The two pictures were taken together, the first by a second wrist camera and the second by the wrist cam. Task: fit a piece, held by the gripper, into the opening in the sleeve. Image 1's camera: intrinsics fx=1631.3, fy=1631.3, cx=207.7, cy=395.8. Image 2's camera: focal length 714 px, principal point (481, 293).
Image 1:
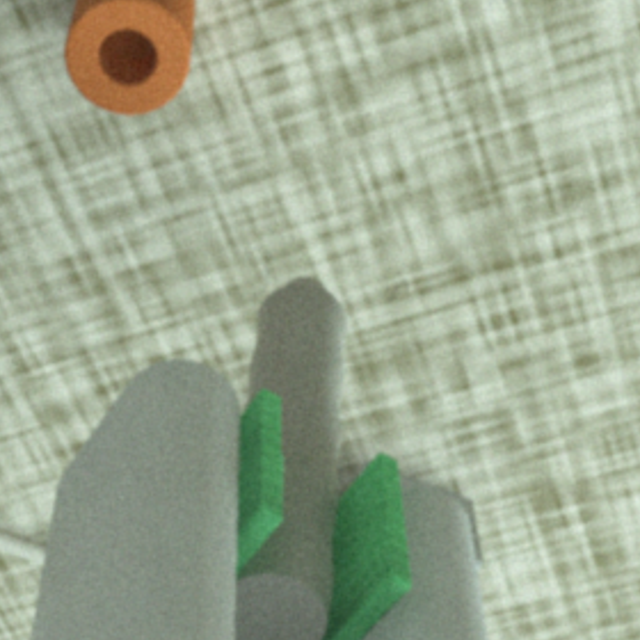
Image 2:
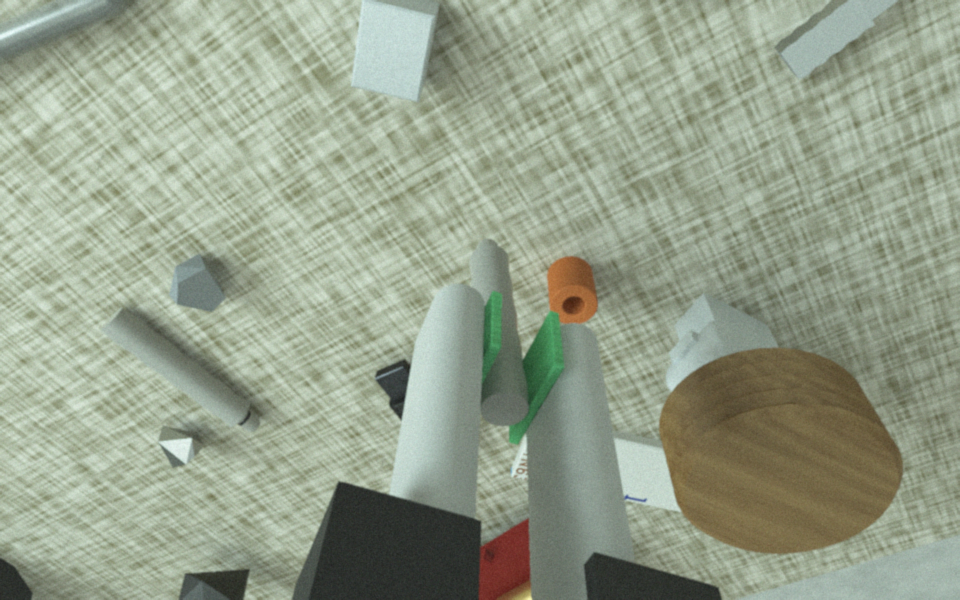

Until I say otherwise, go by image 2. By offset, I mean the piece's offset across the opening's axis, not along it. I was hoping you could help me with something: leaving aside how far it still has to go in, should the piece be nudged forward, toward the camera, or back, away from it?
back
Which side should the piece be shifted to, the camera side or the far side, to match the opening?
The far side, 26 mm.
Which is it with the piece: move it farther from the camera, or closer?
Move it farther from the camera, 26 mm.
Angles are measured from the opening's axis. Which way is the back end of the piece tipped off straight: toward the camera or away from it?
The back end is tipped away from the camera.
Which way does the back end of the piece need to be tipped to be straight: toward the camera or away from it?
The back end needs to be tipped toward the camera.
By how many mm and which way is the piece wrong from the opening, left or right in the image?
24 mm left
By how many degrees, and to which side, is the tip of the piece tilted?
4° to the left
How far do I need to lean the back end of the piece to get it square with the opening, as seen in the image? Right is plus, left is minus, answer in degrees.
-4°
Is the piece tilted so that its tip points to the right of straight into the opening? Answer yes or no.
no
